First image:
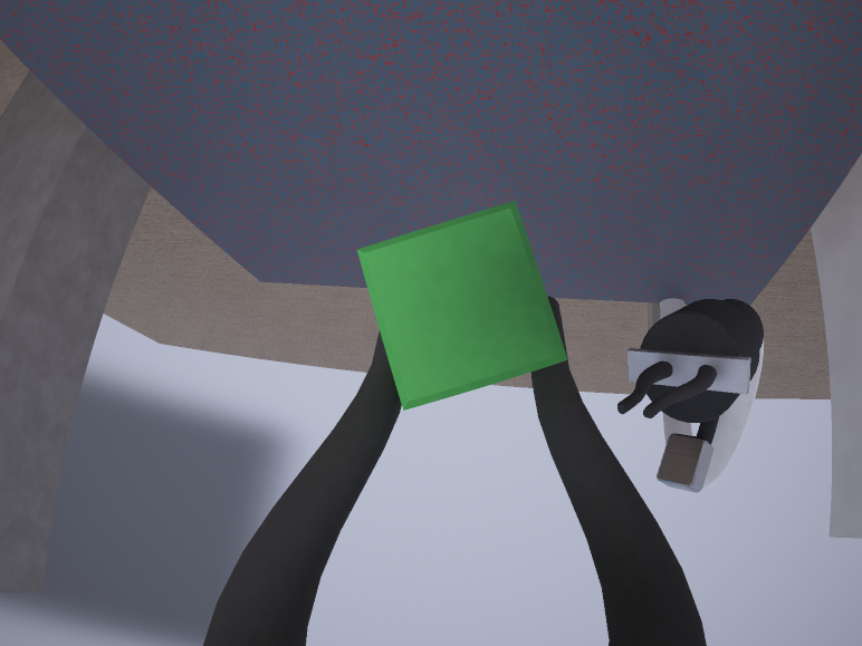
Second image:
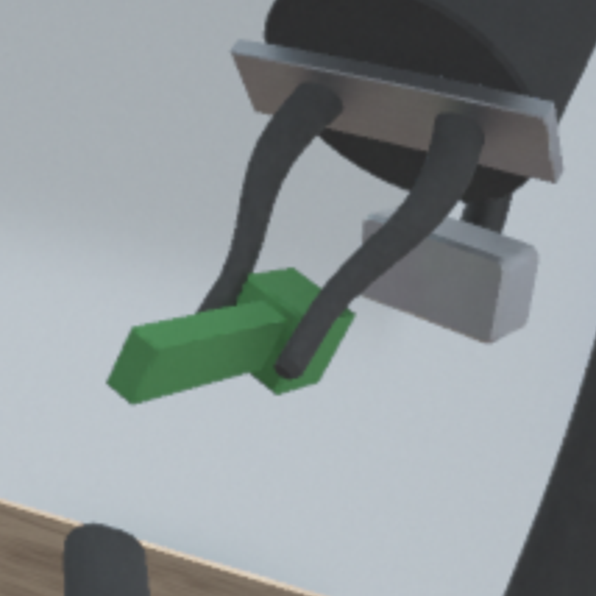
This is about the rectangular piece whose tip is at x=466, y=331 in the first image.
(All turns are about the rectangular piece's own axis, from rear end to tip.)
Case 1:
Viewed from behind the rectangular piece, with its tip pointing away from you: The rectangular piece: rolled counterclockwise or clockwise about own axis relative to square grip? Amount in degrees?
19 degrees counterclockwise
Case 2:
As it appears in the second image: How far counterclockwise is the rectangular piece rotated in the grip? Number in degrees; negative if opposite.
-19
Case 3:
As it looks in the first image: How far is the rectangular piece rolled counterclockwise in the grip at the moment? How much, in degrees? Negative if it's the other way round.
19
